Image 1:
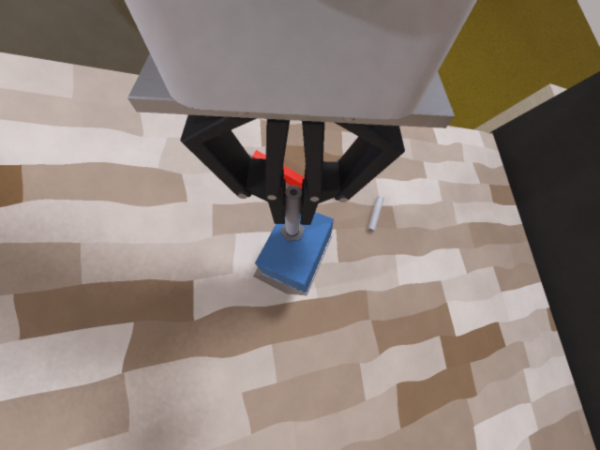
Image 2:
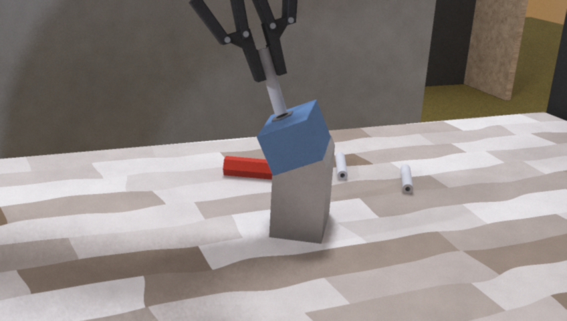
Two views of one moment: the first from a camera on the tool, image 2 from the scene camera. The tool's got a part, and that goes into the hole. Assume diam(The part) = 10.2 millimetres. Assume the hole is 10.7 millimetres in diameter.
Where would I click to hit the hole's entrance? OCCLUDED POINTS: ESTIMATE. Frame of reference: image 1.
(292, 230)
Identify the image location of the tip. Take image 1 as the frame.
(292, 229)
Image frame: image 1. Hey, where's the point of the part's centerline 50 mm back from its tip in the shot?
(293, 195)
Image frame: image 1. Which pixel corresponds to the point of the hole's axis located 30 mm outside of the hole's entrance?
(288, 212)
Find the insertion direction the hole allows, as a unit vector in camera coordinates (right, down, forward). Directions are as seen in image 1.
[0.04, 0.44, 0.90]
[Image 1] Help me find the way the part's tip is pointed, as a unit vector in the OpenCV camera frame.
[-0.06, 0.44, 0.89]
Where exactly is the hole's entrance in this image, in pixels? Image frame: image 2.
(282, 115)
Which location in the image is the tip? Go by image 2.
(281, 113)
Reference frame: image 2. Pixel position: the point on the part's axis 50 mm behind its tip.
(263, 53)
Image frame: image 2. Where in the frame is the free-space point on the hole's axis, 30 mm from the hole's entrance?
(268, 81)
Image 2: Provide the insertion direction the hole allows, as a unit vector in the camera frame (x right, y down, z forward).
[0.37, 0.89, 0.26]
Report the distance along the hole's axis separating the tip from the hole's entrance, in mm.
2.2 mm
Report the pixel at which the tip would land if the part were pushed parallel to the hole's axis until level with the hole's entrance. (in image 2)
(282, 115)
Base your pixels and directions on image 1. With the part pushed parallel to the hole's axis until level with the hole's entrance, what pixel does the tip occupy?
(292, 230)
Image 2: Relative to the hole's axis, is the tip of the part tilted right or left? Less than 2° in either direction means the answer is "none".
left
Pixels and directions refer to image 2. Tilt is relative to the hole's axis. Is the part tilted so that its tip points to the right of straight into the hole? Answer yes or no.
no
